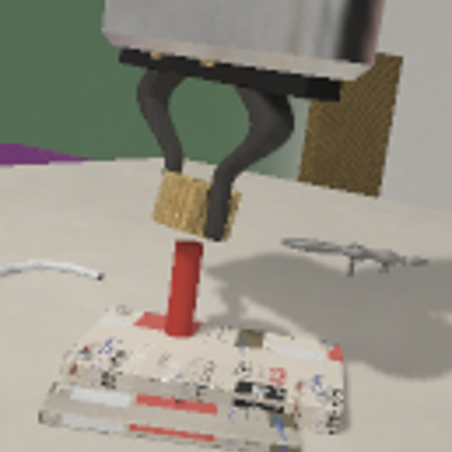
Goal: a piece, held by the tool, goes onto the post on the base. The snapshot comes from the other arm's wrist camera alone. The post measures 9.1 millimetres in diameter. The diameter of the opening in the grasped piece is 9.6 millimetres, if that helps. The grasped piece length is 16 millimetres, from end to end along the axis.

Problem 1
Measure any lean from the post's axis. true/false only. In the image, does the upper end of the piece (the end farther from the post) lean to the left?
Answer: false

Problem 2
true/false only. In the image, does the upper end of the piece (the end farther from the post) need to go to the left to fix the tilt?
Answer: true

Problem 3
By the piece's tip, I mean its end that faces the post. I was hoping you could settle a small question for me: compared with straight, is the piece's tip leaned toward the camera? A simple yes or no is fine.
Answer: Yes

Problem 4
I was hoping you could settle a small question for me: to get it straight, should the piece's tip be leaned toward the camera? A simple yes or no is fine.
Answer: No

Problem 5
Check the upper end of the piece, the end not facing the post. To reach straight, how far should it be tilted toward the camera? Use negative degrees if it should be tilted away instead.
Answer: 4.9°
